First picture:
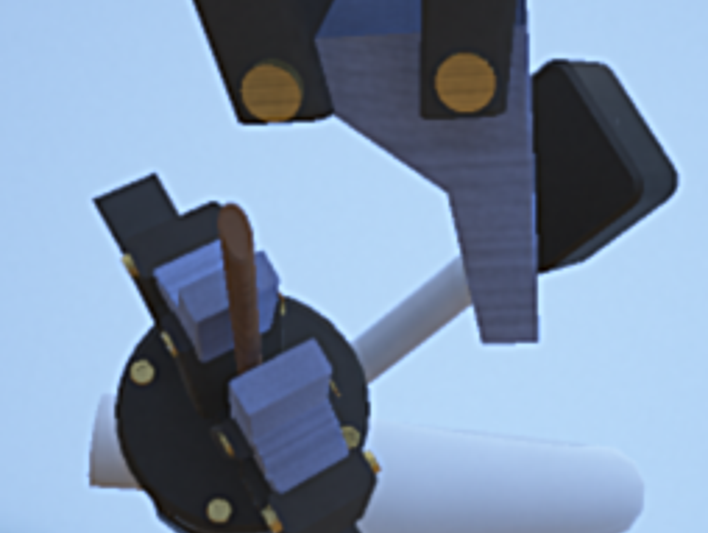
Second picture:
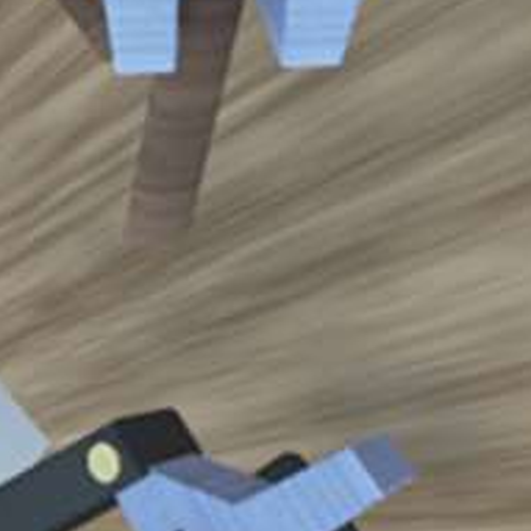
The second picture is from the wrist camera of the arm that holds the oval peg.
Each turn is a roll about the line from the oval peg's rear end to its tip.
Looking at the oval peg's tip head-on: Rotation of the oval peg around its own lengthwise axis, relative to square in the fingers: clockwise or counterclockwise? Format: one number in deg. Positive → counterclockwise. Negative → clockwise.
-17
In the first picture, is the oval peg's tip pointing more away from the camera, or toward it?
toward
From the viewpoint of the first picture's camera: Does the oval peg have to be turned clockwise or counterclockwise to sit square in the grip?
counterclockwise
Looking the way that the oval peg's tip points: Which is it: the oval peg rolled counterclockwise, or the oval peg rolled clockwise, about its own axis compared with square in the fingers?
counterclockwise
